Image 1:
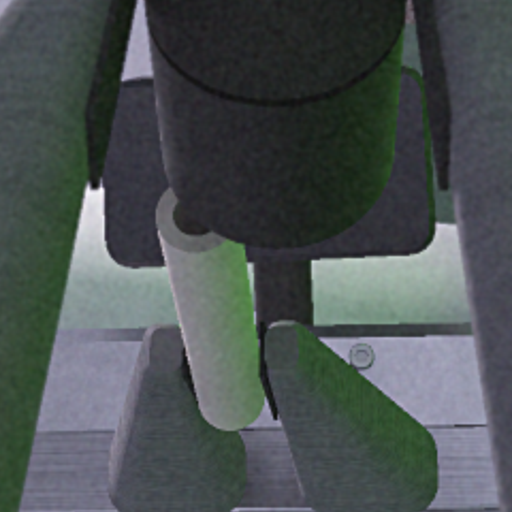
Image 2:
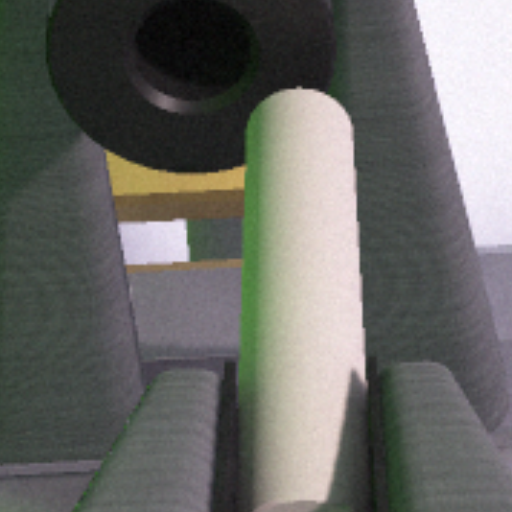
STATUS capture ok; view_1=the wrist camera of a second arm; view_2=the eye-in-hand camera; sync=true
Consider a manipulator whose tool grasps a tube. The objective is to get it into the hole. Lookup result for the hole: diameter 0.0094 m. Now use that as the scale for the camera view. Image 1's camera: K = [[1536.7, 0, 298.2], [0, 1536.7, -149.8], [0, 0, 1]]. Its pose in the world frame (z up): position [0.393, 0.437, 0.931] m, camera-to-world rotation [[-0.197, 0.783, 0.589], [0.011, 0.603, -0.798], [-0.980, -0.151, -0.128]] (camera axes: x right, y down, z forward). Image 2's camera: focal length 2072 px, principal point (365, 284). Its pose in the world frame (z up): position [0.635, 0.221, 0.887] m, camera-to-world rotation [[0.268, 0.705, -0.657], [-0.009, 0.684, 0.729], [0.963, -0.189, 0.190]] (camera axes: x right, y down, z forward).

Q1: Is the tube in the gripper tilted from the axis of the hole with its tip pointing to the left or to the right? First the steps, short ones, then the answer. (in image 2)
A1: Tip at (299, 135)
30 mm back along its center line: (302, 356)
If it were straight, that would be at (319, 372)
The difference has a component of 16.7 px to the left
At about 14.62 px/mm, that's 16.7 / 14.62 = 1.1 mm
Its rear end leans asin(1.1 / 30) = 2° that way, so its tip points to the right
Answer: right
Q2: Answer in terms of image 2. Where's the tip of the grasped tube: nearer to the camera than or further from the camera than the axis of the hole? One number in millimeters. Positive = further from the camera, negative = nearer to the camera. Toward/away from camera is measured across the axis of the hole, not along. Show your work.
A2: Tip at (299, 135), hole at (191, 56)
Gap along the axis ≈ 5.3 mm
Pushed straight in, it lands at (296, 100)
Its miss has a component of 48.2 px further from the camera
Scale that way ≈ 10.56 px/mm
Offset = 48.2 / 10.56 = 4.6 mm
Answer: +4.6
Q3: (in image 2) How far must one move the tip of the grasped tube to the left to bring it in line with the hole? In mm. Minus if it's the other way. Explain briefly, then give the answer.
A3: Tip at (299, 135), hole at (191, 56)
Gap along the axis ≈ 5.3 mm
Pushed straight in, it lands at (296, 100)
Its miss has a component of 102.4 px to the right
Scale that way ≈ 12.3 px/mm
Offset = 102.4 / 12.3 = 8.3 mm
Answer: +8.3
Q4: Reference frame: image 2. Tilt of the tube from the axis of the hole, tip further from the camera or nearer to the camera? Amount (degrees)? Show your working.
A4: If it were straight, the tube would be seen about 33° from end-on
It's seen about 30° from end-on
Its rear end leans 33 - 30 = 3° nearer to the camera, so its tip points further from the camera
Answer: 3° further
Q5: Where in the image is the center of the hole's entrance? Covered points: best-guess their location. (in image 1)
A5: (278, 146)
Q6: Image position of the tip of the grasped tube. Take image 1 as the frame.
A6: (197, 213)
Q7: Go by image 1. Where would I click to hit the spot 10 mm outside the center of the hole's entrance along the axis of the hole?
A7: (279, 197)
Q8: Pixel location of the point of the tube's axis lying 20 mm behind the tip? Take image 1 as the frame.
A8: (212, 297)
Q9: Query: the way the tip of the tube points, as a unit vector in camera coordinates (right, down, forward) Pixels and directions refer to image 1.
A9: [-0.04, -0.65, -0.76]
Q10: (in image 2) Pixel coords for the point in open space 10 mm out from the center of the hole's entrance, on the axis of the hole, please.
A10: (192, 122)
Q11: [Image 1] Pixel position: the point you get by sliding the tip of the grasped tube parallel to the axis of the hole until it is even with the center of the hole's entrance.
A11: (194, 186)
